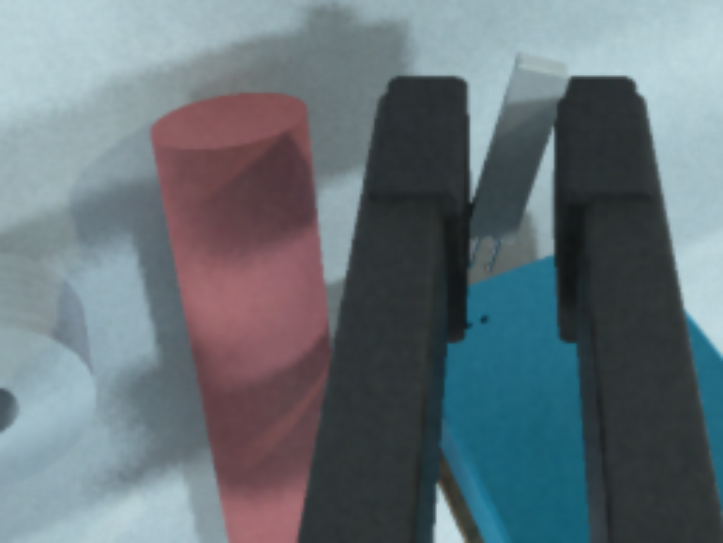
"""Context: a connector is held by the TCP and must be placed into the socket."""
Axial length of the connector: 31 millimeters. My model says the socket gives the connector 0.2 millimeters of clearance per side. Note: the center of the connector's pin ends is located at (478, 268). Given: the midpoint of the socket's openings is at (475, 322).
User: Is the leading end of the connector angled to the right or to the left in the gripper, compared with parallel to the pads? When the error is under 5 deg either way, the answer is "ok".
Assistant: Left

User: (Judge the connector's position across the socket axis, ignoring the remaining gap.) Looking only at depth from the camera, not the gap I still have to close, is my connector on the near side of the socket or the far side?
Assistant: It's on the near side.

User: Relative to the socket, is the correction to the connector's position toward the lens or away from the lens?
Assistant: Away from the lens

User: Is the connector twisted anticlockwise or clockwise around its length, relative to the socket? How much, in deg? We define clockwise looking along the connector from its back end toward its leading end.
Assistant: Hard to tell from this view: somewhere between 36 deg clockwise and 2 deg anticlockwise. I'd look again from closer, or from another side.

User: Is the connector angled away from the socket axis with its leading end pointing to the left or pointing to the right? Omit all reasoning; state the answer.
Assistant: Left

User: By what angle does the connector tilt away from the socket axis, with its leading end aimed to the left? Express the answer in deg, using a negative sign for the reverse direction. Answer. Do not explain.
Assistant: 23

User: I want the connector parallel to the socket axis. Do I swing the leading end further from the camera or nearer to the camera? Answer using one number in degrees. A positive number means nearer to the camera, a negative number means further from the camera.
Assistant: -1

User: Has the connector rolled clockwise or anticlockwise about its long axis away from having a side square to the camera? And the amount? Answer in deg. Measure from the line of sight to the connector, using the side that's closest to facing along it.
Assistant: Unclear from this view: somewhere between 9 deg clockwise and 29 deg anticlockwise. I'd look again from closer, or from another side.
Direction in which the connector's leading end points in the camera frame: [-0.26, 0.82, 0.51]
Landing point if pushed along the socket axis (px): (495, 358)
